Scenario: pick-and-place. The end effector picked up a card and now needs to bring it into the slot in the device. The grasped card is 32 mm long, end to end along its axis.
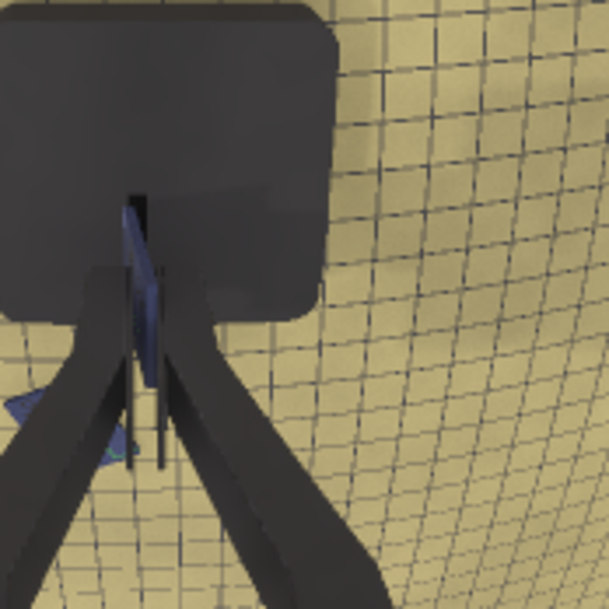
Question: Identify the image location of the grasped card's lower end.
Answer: (128, 255)
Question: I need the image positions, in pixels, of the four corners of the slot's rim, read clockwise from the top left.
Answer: (127, 195), (147, 195), (146, 298), (128, 298)
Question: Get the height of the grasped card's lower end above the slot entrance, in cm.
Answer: 0.15
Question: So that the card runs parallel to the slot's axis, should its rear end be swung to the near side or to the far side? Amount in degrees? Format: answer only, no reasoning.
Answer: 0°
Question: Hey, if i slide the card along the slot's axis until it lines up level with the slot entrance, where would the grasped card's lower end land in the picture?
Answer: (128, 251)
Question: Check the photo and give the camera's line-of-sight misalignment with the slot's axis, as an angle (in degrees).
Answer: 30
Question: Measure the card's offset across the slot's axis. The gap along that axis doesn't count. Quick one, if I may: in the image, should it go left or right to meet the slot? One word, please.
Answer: right
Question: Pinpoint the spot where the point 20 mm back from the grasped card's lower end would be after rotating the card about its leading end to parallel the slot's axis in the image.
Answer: (127, 305)
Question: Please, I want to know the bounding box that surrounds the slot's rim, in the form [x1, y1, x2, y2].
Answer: [127, 195, 147, 298]
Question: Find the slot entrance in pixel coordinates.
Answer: (137, 248)
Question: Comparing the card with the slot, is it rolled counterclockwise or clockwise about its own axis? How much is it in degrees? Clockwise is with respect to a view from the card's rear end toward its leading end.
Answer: 0°
